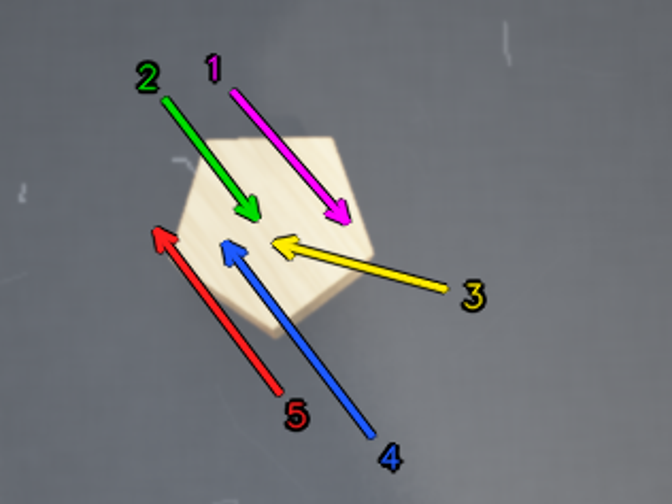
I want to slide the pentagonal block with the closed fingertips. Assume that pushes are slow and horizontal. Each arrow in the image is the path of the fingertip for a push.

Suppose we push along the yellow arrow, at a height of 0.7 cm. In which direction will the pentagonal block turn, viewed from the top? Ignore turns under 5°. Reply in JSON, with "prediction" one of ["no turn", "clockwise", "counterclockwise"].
{"prediction": "no turn"}
